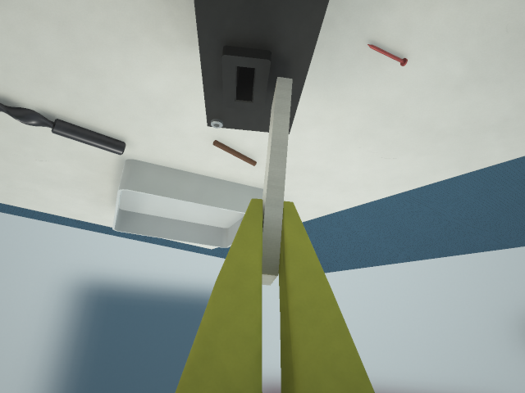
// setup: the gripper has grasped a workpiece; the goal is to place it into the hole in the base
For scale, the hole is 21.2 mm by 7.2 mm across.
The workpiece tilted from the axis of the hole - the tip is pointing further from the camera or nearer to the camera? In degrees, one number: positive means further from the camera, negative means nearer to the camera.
1
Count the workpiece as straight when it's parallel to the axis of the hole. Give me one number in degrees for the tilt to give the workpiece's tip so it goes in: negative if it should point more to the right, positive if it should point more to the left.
+2°
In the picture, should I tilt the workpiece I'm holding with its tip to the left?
Yes
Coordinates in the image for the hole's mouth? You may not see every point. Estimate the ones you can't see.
[244, 86]
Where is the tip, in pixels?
[281, 94]
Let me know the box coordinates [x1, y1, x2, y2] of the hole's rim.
[235, 67, 254, 102]
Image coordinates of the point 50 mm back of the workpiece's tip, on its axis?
[271, 202]
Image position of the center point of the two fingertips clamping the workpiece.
[270, 211]
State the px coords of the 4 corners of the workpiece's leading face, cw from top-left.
[277, 76], [292, 78], [284, 109], [271, 107]
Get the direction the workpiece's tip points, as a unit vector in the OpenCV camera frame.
[0.09, -0.91, 0.40]
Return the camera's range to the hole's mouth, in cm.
15.4 cm
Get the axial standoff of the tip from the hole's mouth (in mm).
2.4 mm
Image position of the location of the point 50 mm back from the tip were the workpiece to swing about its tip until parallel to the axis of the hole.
[276, 203]
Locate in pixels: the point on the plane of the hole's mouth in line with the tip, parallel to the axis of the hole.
[281, 89]
